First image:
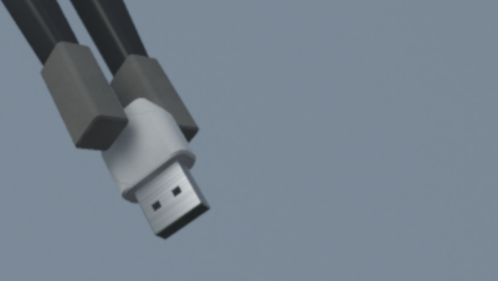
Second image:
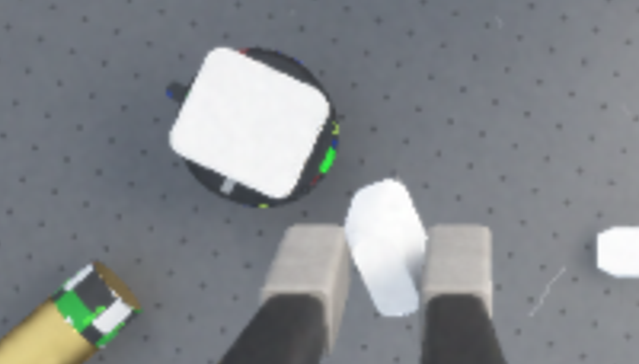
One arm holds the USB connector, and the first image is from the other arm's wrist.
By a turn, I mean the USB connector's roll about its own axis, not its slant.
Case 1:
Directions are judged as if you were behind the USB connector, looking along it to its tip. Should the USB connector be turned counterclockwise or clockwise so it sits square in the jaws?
Clockwise
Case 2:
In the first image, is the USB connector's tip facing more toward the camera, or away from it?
Toward
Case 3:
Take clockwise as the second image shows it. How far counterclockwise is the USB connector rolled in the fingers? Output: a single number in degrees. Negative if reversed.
21
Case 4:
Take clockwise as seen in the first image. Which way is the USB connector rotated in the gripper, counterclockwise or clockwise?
Clockwise
